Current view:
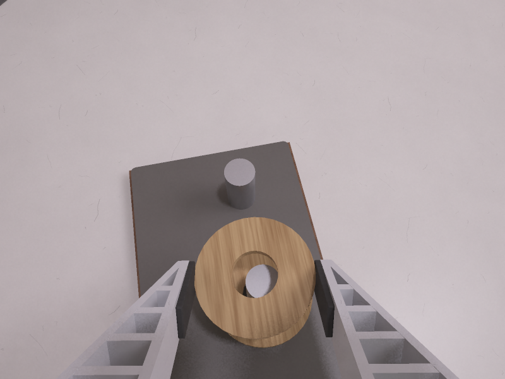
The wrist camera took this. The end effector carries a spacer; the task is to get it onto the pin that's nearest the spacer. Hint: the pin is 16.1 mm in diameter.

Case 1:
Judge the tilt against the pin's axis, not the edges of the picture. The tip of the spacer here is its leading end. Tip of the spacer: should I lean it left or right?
Left.
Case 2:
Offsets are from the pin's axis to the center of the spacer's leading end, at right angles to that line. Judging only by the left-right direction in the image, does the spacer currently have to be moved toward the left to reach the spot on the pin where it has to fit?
No
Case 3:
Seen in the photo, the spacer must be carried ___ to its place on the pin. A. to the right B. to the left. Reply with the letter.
A
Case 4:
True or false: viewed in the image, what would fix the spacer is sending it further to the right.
True
